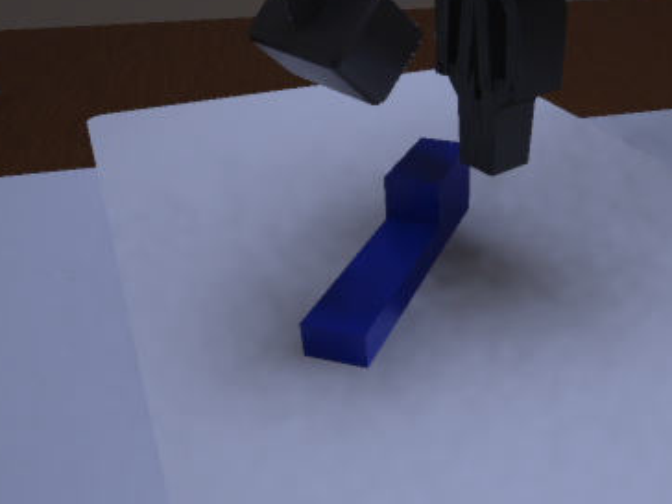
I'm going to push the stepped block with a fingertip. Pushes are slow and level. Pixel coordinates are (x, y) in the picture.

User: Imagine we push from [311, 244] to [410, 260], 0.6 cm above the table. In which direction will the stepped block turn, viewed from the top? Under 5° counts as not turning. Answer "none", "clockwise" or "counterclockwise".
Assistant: counterclockwise
